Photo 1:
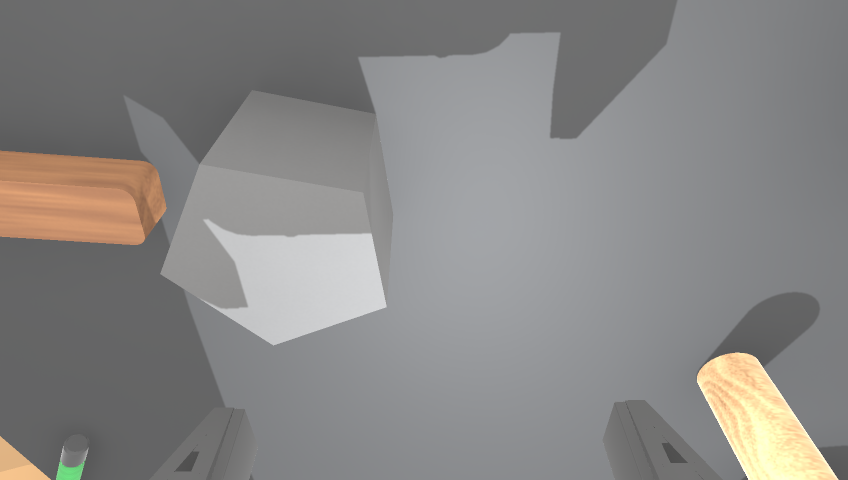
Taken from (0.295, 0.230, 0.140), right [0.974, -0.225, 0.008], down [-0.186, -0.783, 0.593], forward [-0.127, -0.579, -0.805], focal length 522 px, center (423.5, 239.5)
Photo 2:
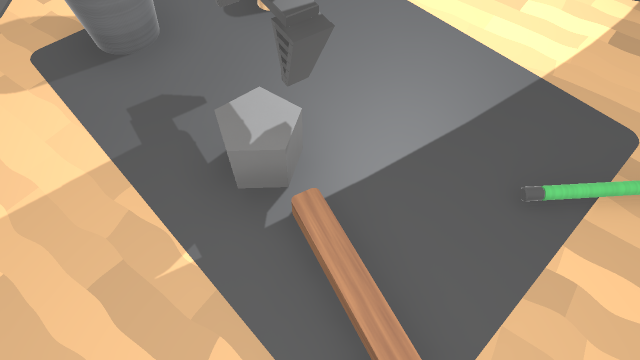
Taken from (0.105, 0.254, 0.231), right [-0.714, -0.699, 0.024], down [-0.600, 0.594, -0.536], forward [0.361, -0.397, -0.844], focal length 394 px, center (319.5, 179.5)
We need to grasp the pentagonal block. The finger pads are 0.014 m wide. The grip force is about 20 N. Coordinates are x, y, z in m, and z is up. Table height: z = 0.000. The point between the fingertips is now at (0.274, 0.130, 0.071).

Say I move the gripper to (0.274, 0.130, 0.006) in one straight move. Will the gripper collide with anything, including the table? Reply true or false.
true

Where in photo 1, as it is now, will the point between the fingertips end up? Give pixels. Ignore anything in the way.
(426, 247)

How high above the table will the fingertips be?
0.006 m

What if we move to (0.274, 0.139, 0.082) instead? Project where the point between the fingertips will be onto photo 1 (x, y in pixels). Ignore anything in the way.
(420, 447)

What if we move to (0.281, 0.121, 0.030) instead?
(457, 316)

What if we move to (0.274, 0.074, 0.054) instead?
(468, 478)

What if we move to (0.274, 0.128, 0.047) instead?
(430, 350)

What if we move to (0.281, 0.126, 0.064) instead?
(462, 404)

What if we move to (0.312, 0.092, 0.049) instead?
(585, 413)

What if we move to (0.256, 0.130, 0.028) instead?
(368, 304)

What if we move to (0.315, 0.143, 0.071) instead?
(621, 355)
